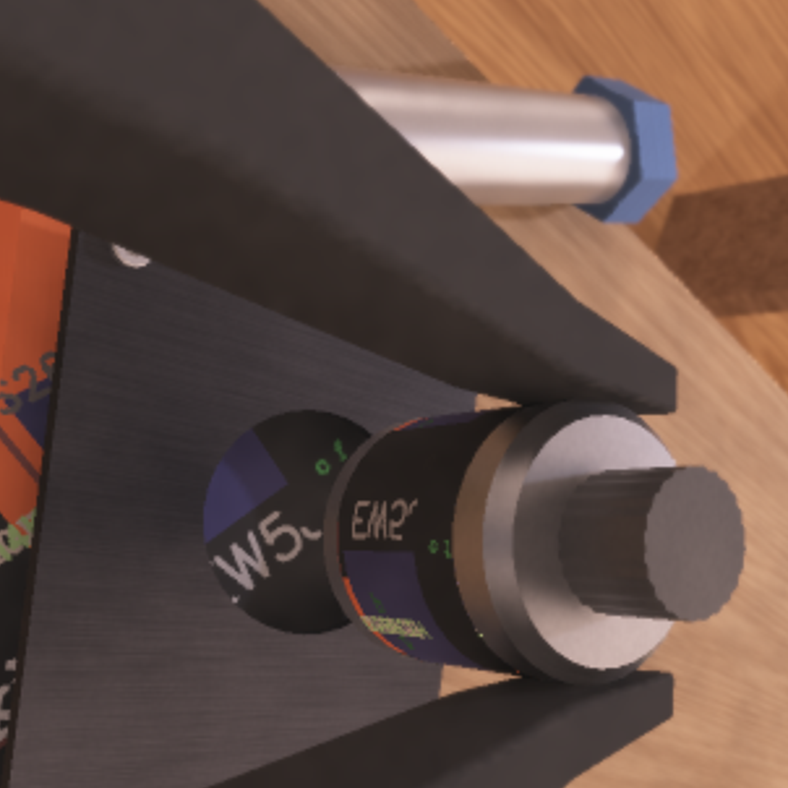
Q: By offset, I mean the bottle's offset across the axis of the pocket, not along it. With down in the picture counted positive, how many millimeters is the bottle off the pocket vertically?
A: 1 mm

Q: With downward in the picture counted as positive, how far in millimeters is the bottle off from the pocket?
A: +1 mm

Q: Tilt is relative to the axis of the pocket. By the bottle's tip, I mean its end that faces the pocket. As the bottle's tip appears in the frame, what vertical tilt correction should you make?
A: Tip tilted up

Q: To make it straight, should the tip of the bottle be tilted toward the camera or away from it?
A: The tip should be tilted 4° toward the camera.

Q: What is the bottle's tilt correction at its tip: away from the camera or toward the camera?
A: The tip needs 4° toward the camera.

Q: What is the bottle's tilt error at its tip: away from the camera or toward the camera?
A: The tip is off by 4° away from the camera.
